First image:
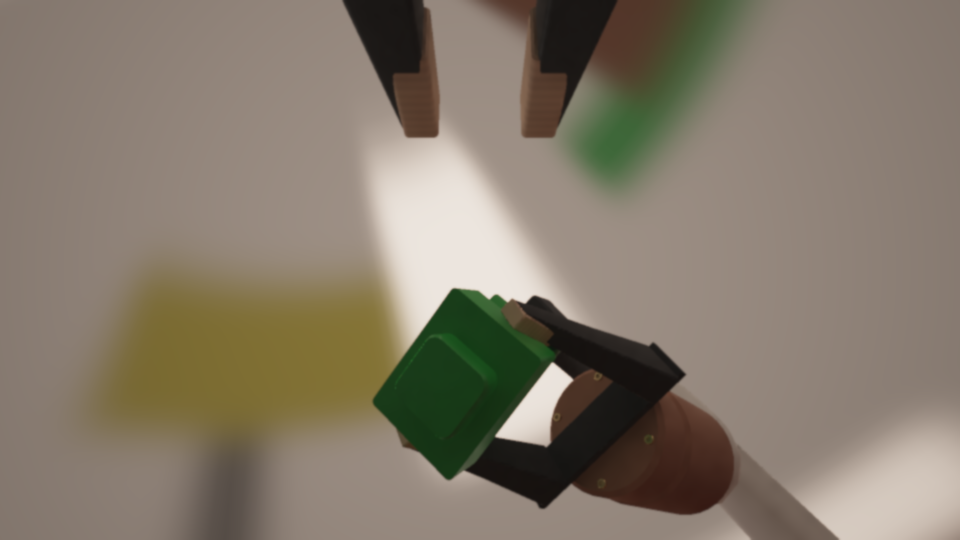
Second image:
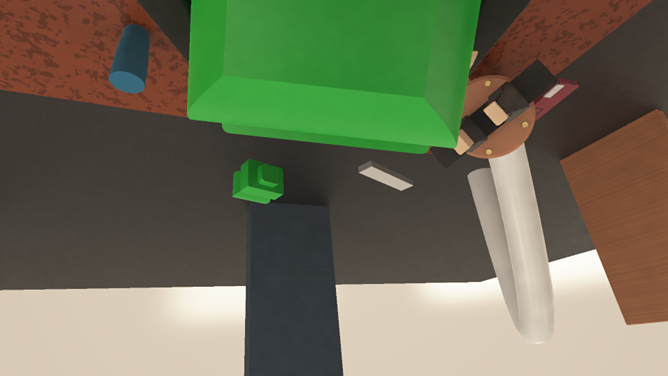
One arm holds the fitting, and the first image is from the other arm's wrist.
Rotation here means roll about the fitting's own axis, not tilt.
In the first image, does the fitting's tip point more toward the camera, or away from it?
Toward
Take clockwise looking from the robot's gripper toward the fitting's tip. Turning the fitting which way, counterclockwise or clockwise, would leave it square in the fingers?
Counterclockwise
